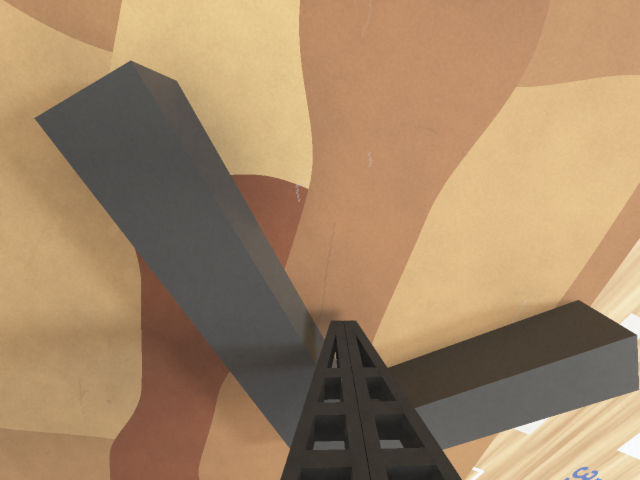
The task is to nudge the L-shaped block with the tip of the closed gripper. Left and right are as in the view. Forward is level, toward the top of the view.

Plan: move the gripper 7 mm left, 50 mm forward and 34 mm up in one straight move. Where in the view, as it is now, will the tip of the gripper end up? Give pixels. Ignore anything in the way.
(333, 225)

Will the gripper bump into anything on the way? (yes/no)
no
